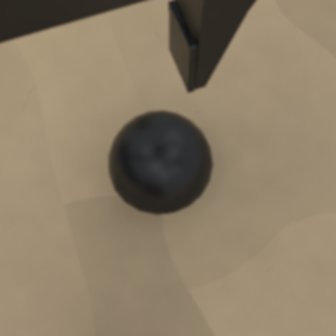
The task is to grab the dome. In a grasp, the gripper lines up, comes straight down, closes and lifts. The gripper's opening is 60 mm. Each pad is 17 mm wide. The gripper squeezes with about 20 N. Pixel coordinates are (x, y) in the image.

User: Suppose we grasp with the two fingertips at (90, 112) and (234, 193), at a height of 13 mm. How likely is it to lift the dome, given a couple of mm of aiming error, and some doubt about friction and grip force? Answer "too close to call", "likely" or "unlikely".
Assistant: unlikely
